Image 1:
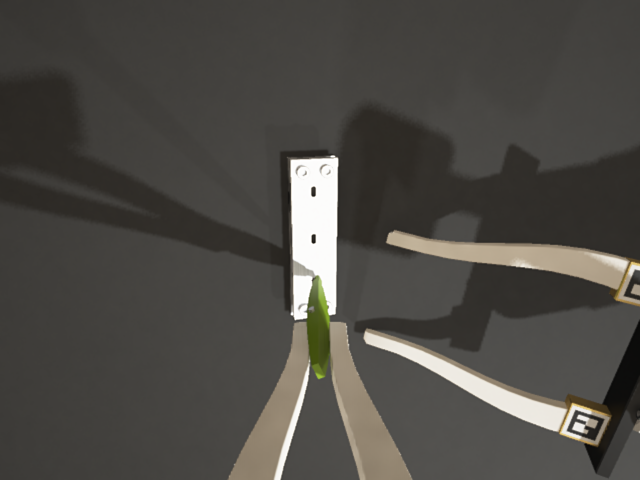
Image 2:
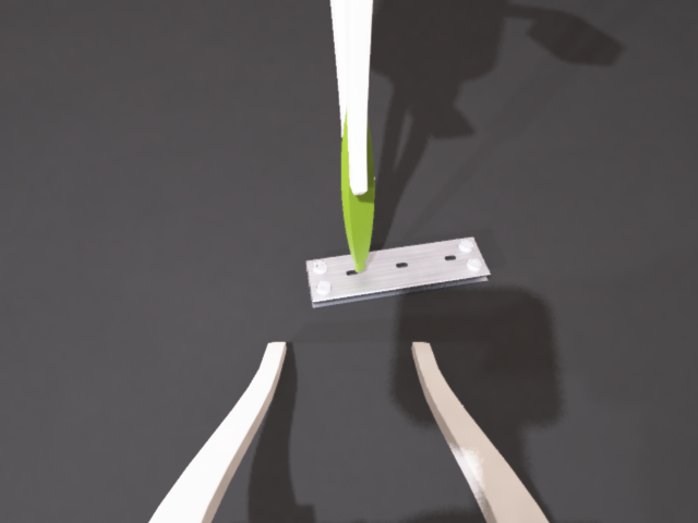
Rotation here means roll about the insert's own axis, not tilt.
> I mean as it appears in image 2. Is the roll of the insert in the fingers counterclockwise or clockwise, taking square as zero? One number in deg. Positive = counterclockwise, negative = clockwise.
23.8
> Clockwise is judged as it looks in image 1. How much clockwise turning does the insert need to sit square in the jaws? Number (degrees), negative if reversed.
23.8
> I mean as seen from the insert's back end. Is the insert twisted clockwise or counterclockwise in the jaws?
Counterclockwise
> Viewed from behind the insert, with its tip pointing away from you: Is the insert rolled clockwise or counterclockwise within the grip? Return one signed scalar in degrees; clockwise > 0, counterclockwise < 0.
-23.8
